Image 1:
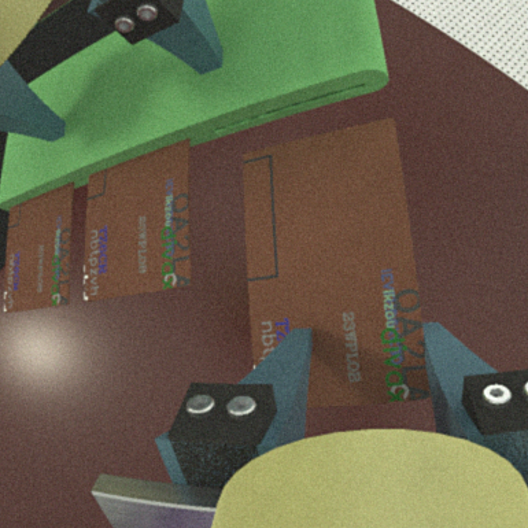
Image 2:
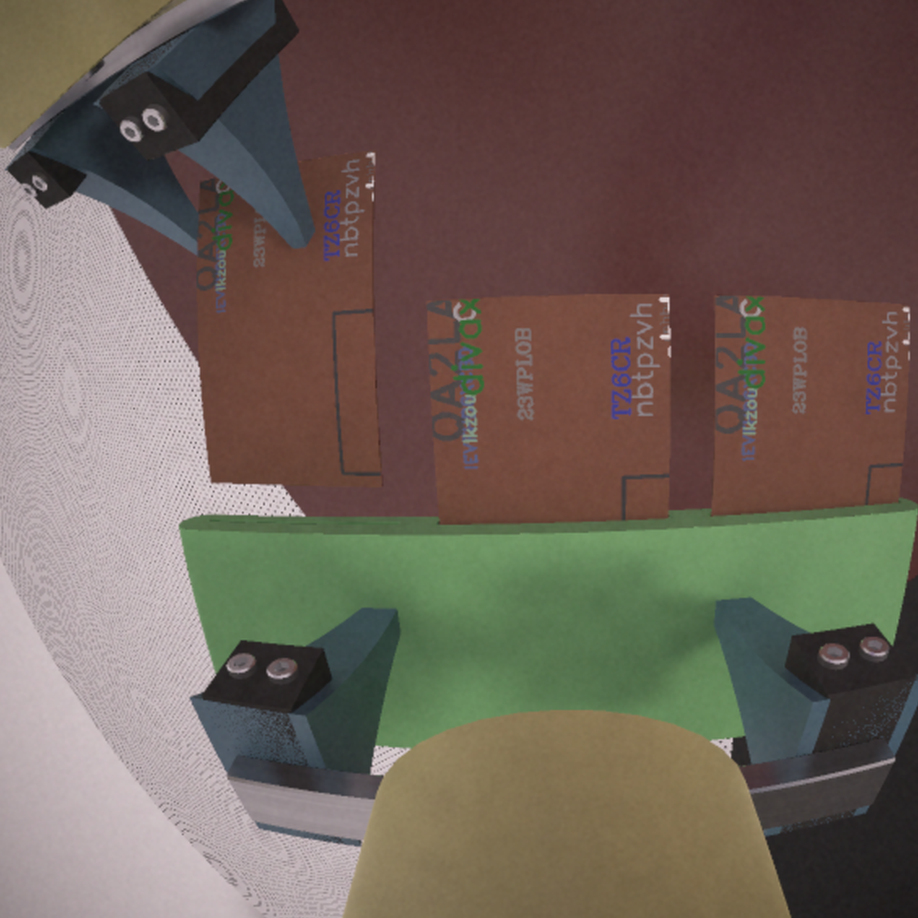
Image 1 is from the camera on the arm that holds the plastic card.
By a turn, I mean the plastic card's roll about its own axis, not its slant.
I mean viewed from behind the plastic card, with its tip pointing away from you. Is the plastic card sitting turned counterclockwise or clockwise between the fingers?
Counterclockwise
